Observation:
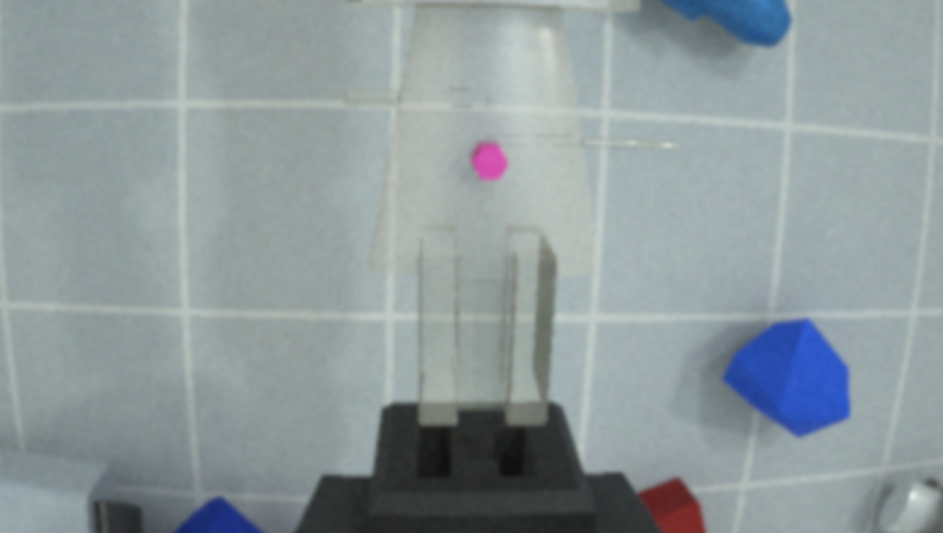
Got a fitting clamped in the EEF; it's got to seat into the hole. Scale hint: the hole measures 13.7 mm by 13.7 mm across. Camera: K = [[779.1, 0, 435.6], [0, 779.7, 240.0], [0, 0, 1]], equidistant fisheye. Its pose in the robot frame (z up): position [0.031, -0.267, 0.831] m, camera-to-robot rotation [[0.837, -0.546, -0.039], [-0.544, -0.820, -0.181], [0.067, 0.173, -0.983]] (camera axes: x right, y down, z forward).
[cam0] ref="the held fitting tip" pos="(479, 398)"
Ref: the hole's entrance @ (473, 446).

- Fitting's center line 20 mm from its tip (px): (485, 223)
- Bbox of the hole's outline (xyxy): [413, 419, 536, 477]
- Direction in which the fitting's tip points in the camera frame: [-0.01, 0.97, 0.26]
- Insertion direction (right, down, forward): [0.00, 0.97, 0.25]
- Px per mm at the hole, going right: 8.5

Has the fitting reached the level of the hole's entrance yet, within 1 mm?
No
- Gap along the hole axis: 7.2 mm
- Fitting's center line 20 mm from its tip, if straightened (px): (482, 223)
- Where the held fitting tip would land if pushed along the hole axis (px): (478, 454)

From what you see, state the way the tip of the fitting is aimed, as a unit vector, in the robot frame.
[-0.55, -0.83, -0.09]

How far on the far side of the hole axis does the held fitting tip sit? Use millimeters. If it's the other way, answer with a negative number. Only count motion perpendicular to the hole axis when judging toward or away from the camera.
-1.8

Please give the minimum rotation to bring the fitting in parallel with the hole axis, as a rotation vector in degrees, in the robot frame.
[0, 0, 1]

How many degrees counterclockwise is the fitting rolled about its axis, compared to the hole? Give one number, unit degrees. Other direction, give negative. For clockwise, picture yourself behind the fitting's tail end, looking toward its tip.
0
